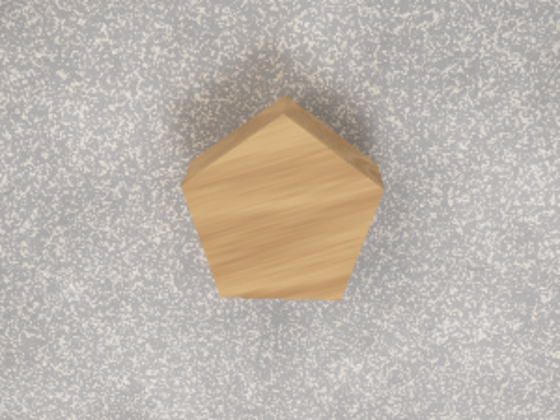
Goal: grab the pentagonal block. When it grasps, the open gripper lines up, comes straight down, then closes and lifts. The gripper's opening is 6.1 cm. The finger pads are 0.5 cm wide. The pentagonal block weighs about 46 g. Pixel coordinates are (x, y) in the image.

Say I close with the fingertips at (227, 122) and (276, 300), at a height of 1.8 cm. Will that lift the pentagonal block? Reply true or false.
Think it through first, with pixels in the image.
Way in: clear.
The fingers overlap it by 1.2 cm from their tips.
Width at the pads: 5.0 cm
Once gripped, the pads press on it about 20° from head-on.
Weight: about 46 g
Center of mass: (282, 205), 1.0 cm horizontally from the middle of where it's gripped
The pads can hold that.
Answer: true
